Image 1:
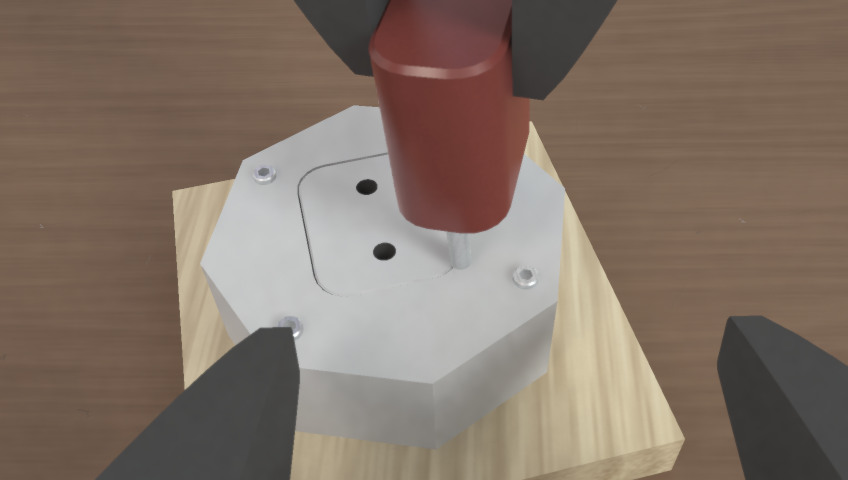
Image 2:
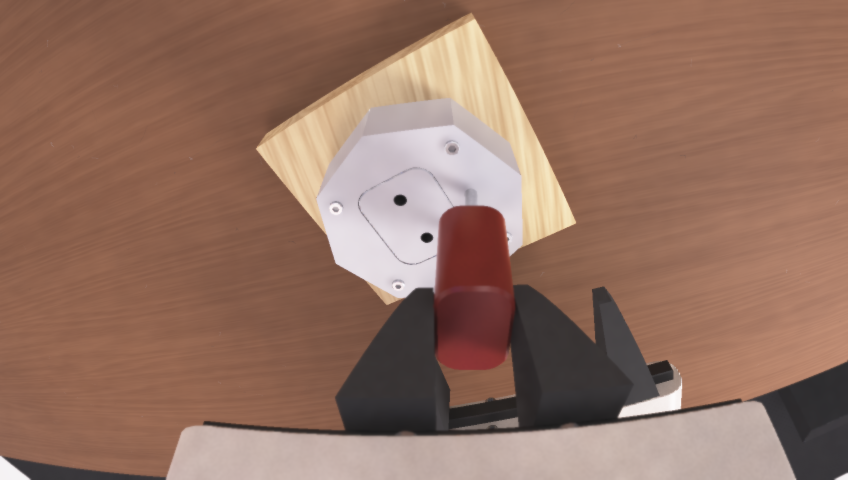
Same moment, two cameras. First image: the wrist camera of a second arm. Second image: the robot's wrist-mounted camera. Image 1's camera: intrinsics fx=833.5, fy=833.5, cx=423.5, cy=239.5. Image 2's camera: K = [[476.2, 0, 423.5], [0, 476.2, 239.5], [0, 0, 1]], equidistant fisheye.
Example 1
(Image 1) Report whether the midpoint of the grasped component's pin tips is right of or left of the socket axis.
Right

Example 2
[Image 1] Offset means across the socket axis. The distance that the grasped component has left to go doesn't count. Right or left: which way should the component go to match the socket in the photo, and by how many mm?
Left, 20.1 mm

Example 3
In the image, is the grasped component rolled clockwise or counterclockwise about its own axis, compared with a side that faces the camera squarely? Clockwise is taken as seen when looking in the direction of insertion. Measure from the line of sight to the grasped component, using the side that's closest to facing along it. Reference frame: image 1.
Clockwise

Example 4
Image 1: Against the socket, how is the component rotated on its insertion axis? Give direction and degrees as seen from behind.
Clockwise 27.9°

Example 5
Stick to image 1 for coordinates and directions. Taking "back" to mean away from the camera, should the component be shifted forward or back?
back

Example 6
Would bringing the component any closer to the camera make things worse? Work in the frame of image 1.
Yes

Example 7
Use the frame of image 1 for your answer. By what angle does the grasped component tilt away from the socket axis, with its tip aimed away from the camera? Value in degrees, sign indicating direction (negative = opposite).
0.6

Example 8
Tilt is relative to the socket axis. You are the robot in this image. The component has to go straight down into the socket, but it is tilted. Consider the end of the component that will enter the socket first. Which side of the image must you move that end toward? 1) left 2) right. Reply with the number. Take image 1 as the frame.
1
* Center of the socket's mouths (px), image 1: (375, 218)
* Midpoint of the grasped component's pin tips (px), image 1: (470, 227)
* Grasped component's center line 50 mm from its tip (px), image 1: (454, 32)
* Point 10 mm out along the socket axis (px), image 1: (371, 186)
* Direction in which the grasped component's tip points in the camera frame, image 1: [0.10, 0.63, 0.77]
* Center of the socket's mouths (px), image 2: (413, 219)
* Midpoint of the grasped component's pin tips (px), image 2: (470, 215)
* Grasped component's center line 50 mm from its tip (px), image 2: (472, 317)
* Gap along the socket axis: 0.5 mm
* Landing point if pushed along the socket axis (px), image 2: (470, 214)
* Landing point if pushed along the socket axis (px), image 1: (470, 228)

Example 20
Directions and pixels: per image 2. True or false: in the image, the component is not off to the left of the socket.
True

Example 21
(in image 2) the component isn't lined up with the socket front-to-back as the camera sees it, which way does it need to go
back, away from the camera

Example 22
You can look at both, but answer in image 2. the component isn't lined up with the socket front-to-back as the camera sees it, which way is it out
forward, toward the camera
